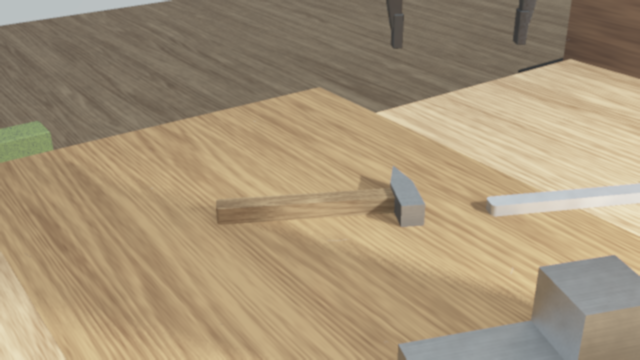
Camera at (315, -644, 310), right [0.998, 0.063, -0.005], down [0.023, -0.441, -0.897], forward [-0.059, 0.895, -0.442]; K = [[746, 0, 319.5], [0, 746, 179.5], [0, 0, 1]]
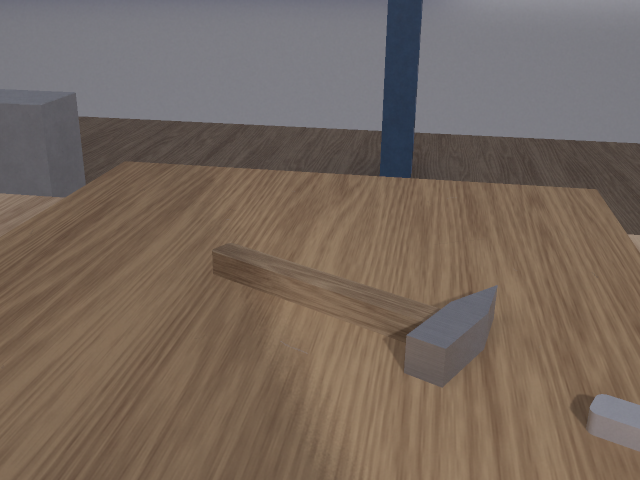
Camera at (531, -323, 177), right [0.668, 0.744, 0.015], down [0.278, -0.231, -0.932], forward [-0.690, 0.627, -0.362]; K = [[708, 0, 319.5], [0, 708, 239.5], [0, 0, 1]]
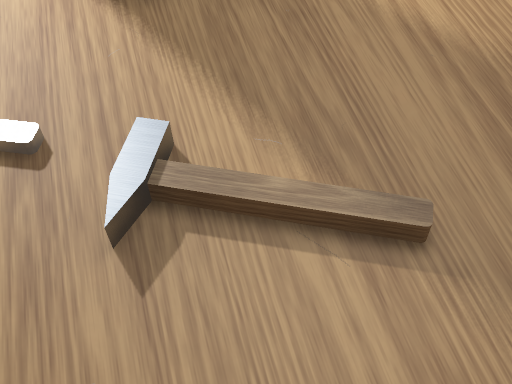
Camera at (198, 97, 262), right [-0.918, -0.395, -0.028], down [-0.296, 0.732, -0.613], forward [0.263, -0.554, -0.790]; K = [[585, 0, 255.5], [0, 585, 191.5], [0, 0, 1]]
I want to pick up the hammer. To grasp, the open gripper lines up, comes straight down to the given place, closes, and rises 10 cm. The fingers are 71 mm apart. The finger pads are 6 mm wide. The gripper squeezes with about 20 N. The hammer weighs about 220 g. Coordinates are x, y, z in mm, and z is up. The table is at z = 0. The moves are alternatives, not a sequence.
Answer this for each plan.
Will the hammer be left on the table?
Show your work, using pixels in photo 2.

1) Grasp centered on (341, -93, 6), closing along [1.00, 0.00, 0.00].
Open fingertips: (355, 324) and (468, 382)
Their height above the table: 6 mm
Way in: clear.
The fingers overlap it by 14 mm from their tips.
Width at the pads: 19 mm
Once gripped, the pads press on it head-on.
Weight: about 220 g
Center of mass: (438, 329), 27 mm horizontally from the middle of where it's gripped
The pads can hold that.
Answer: No

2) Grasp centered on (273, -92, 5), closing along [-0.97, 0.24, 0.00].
Open fingertips: (286, 280) and (347, 333)
Their height above the table: 5 mm
Way in: a finger hits the hammer at (276, 263).
Answer: Yes

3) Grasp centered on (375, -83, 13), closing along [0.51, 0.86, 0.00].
Open fingertips: (404, 366) and (553, 352)
Their height above the table: 13 mm
Way in: clear.
The fingers overlap it by 7 mm from their tips.
They only catch its edge, so the first finger pushes it aside.
Answer: Yes

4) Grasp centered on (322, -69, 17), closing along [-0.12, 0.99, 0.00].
Open fingertips: (370, 326) and (449, 281)
Their height above the table: 17 mm
Way in: clear.
Between the pads: nothing. They close 2 mm short of it.
Answer: Yes

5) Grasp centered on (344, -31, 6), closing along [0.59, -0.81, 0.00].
Open fingertips: (491, 349) and (489, 288)
Their height above the table: 6 mm
Way in: clear.
The fingers overlap it by 14 mm from their tips.
They meet a corner or a slope.
That's too steep for friction to hold.
Answer: Yes
